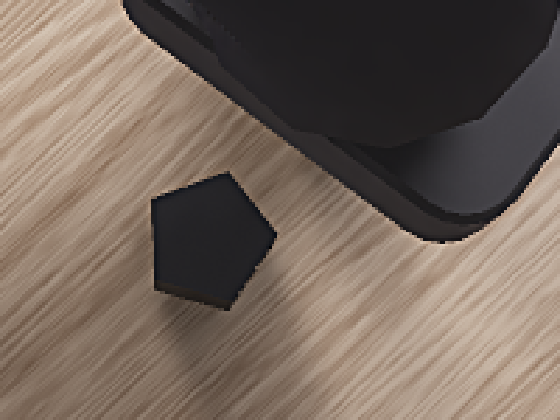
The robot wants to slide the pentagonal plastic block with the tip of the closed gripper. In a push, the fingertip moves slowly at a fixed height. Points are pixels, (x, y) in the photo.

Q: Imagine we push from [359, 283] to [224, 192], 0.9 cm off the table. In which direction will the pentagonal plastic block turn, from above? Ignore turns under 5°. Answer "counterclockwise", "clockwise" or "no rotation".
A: counterclockwise
